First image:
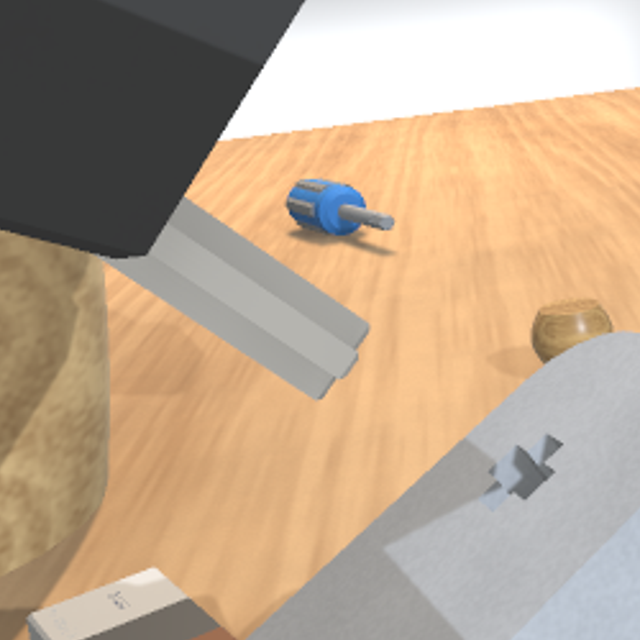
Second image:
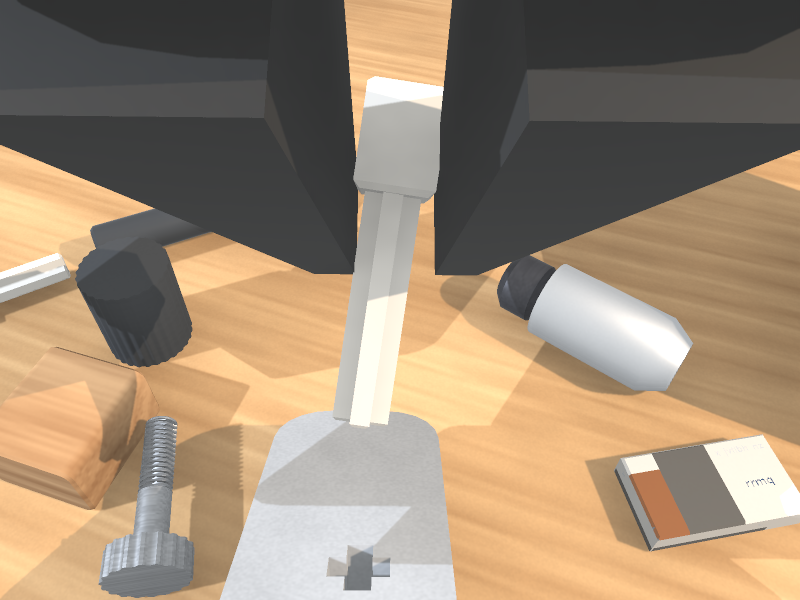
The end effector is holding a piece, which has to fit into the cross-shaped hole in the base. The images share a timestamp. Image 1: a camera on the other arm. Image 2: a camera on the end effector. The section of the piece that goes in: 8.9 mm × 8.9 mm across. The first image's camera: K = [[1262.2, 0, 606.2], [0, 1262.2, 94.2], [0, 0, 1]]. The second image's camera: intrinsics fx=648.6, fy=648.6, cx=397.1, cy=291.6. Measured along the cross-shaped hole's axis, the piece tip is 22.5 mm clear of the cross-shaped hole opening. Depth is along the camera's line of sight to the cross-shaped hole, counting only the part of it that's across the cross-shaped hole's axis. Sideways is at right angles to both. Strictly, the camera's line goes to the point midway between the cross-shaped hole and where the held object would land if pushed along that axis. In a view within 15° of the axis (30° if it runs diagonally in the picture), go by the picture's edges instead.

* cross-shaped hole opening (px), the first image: (520, 471)
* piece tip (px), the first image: (344, 363)
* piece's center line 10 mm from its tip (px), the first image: (261, 307)
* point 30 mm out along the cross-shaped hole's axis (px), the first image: (357, 259)
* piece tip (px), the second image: (359, 421)
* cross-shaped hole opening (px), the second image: (358, 566)
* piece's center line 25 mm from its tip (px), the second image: (382, 268)
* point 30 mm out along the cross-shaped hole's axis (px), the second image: (357, 401)
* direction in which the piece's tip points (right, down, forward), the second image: [-0.15, 0.99, 0.05]
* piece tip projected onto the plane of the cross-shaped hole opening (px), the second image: (361, 536)
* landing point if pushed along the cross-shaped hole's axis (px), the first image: (470, 520)

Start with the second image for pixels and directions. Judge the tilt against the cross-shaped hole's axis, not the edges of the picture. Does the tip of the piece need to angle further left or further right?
Further right

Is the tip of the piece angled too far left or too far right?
Too far left

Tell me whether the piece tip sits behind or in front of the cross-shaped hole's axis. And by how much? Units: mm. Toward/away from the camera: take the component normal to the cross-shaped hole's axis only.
7.2 mm behind

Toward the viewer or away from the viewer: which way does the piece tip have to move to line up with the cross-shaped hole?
toward

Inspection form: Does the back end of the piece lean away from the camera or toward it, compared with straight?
The back end leans 15° away from the camera.

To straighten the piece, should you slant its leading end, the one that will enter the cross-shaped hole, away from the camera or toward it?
away

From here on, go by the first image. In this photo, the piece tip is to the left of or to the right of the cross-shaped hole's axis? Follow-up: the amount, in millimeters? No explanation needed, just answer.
7.2 mm left
